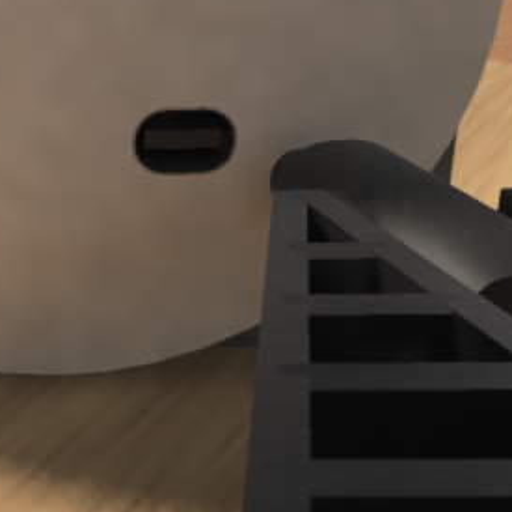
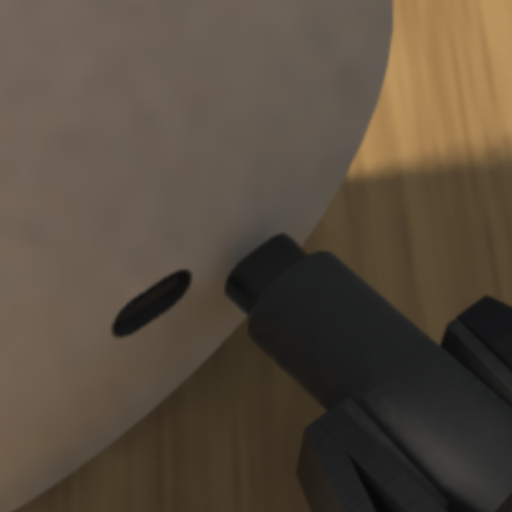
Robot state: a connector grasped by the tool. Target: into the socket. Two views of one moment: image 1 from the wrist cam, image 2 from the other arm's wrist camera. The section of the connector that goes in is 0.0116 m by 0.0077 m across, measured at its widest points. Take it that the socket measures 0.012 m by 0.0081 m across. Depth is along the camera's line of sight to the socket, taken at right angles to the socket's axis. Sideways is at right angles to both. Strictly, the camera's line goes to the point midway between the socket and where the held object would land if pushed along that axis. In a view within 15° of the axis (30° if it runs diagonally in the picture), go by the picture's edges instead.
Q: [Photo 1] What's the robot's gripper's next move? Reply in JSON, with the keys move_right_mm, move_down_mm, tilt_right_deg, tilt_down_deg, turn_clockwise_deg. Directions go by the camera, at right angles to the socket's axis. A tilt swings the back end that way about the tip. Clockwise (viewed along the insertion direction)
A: {"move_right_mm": -15.9, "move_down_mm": -3.9, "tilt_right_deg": -3, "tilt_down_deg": 4, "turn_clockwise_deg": 0}
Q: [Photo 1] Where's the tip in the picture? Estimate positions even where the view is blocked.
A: (316, 177)
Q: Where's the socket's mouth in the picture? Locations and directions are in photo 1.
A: (184, 141)
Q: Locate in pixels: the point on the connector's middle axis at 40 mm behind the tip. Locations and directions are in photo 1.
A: (492, 301)
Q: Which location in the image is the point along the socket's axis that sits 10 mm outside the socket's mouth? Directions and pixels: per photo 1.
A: (204, 168)
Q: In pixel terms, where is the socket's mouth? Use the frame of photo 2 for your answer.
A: (152, 303)
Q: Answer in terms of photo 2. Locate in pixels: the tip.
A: (256, 264)
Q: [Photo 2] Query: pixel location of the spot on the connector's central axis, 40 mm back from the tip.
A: (486, 471)
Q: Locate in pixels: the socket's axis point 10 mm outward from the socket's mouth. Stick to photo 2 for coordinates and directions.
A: (202, 360)
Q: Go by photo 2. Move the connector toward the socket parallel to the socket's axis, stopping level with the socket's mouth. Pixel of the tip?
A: (248, 256)
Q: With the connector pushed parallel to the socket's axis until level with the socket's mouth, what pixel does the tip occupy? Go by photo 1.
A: (312, 173)
